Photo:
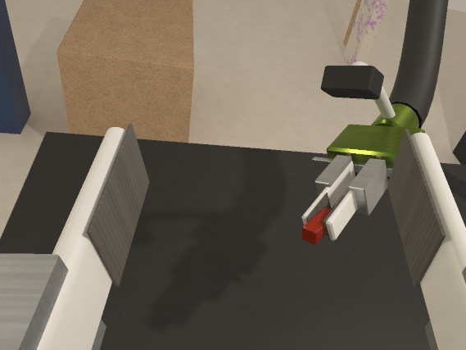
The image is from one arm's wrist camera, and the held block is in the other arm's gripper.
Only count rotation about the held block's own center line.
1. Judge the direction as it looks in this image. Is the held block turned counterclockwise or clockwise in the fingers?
clockwise

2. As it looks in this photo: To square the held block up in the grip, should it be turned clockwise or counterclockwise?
counterclockwise
